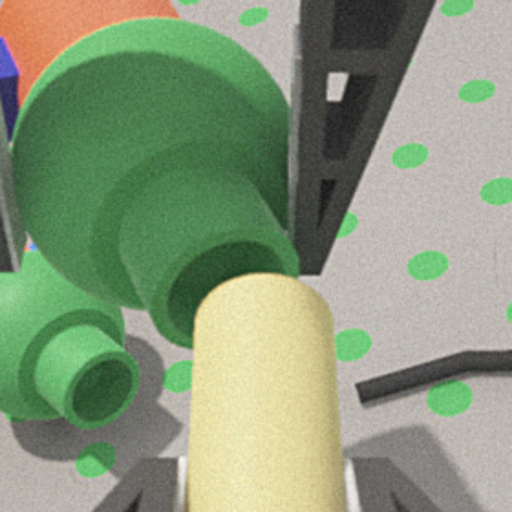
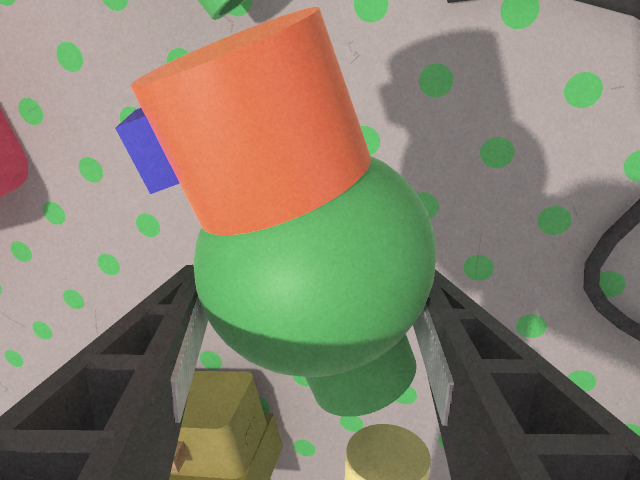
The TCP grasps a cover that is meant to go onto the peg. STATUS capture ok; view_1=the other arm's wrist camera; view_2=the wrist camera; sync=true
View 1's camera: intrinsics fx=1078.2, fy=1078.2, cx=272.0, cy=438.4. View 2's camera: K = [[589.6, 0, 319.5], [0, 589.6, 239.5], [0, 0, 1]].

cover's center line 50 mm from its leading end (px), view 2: [270, 154]
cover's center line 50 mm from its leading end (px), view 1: [117, 96]
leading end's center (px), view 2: [364, 377]
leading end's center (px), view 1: [226, 292]
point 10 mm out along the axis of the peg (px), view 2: [392, 415]
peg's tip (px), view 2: [388, 453]
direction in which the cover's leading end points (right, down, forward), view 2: [0.35, 0.84, 0.41]
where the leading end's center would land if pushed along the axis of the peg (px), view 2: [360, 429]
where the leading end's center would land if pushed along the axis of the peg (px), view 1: [224, 365]
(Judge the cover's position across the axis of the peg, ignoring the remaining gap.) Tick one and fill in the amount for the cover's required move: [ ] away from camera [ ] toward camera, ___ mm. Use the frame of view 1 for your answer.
Toward camera, 6.9 mm
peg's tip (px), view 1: [264, 326]
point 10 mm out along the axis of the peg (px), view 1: [264, 272]
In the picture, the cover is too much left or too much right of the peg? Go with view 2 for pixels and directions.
Too much left
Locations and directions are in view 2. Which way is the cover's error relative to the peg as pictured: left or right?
Left
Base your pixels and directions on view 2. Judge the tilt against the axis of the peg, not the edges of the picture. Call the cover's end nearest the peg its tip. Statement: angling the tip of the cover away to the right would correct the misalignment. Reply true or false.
false
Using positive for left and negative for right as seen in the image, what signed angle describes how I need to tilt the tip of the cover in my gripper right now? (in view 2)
22°
